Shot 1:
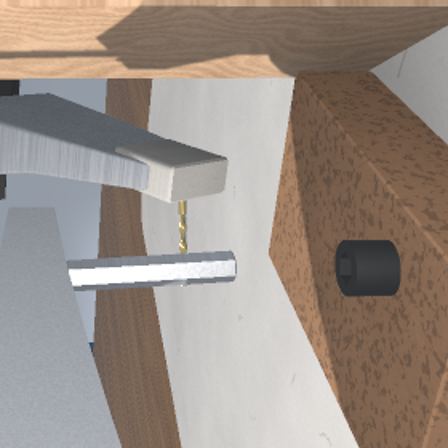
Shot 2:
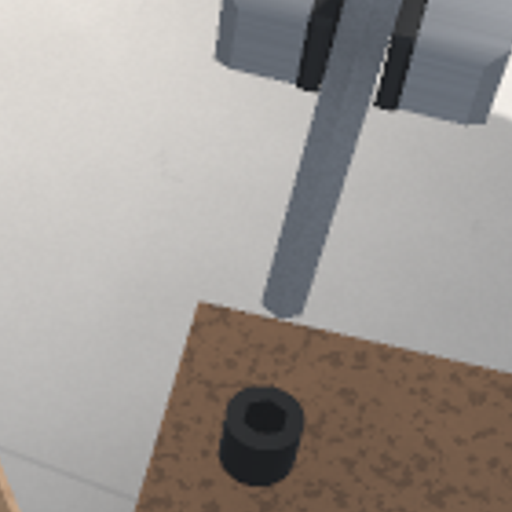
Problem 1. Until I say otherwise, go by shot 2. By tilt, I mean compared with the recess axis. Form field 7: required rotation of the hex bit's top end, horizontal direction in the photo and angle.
Left, 2.9°
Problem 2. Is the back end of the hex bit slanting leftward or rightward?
It slants rightward.
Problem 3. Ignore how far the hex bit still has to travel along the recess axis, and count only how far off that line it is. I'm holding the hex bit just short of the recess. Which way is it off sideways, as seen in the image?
Left.
